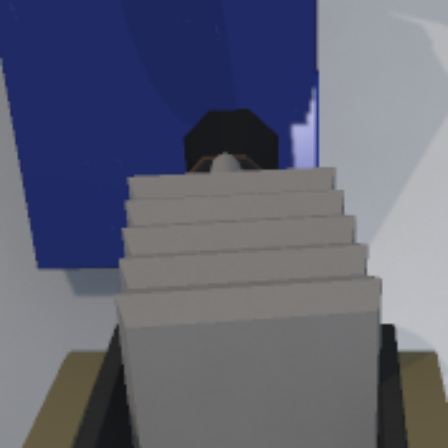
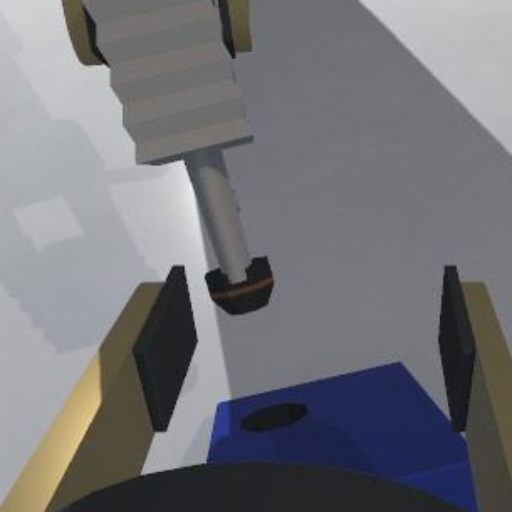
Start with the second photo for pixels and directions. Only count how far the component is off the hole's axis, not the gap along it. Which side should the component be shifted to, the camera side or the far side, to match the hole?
The far side, 6.4 mm.
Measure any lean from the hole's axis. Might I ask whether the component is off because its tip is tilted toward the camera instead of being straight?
No
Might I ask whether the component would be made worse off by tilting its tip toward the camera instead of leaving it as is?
No
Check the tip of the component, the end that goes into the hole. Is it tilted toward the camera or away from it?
Away from it
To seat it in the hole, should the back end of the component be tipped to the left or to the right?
right
